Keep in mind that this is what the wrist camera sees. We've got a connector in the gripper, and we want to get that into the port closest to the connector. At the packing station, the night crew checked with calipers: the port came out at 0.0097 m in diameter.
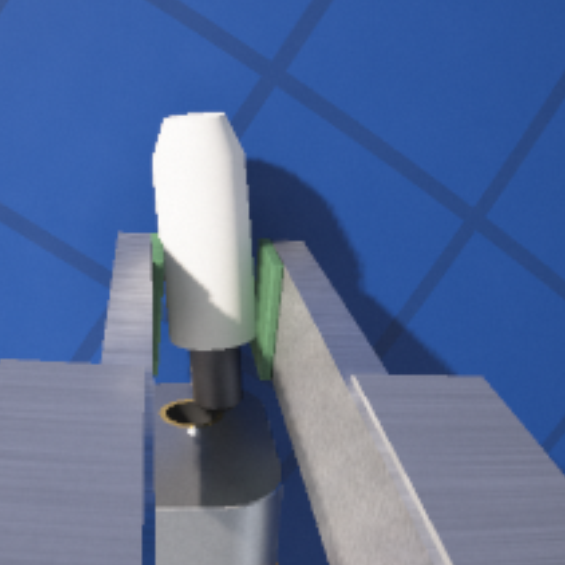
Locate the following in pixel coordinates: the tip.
(218, 405)
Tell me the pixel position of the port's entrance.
(191, 413)
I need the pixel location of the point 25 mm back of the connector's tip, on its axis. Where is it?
(208, 275)
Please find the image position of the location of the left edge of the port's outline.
(165, 412)
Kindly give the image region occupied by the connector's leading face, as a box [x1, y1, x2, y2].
[201, 398, 236, 412]
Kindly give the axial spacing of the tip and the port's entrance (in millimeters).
1.4
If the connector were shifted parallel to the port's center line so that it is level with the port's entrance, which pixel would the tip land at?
(218, 411)
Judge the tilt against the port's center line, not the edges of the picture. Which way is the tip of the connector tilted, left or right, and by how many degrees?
Right, 5 degrees
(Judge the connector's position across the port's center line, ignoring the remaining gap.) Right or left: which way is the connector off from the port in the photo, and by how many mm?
Right, 5.0 mm
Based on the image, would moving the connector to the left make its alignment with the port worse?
No
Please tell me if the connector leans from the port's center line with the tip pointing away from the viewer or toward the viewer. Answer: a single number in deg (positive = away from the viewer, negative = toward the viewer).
-1
